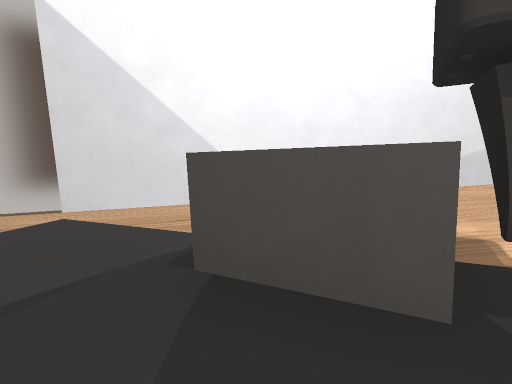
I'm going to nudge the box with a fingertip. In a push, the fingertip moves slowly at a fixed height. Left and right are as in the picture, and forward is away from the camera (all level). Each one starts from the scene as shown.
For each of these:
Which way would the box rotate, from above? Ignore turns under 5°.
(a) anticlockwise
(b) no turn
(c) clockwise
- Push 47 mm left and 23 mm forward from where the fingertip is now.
a
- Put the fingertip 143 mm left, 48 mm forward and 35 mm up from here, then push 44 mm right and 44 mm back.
a
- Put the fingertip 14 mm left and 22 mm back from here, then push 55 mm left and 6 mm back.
c
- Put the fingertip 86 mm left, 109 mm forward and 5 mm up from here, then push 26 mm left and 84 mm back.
a
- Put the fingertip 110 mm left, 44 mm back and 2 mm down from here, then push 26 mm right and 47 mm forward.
b
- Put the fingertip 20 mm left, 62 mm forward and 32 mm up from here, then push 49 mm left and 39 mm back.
b
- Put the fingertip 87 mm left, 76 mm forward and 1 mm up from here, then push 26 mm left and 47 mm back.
a
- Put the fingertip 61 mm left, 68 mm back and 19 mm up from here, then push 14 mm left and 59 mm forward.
a
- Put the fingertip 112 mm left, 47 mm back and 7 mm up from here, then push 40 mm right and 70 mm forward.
b
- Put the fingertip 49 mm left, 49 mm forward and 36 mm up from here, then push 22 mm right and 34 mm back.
c
